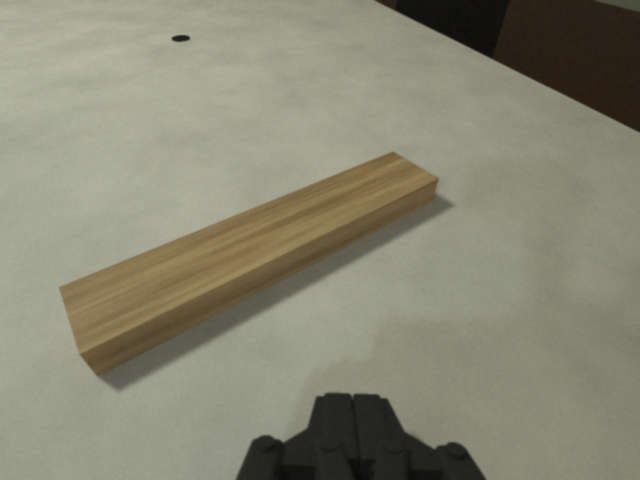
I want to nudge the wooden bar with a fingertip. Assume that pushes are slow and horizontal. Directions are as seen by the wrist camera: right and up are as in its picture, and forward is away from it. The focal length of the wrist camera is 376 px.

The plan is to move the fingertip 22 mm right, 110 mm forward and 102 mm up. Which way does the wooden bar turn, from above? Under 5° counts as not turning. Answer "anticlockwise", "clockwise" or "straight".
anticlockwise

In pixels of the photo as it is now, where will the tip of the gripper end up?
(372, 163)

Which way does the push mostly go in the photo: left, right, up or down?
up
